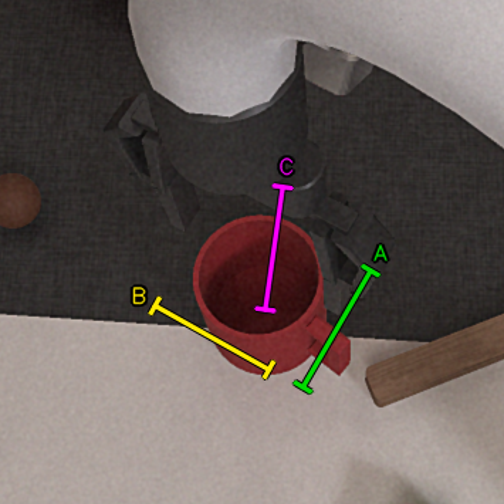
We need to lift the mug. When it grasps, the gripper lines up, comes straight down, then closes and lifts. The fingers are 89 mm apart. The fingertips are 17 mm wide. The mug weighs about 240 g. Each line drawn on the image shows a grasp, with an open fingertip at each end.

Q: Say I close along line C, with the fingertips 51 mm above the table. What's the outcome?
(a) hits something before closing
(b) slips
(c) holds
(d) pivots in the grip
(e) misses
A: c
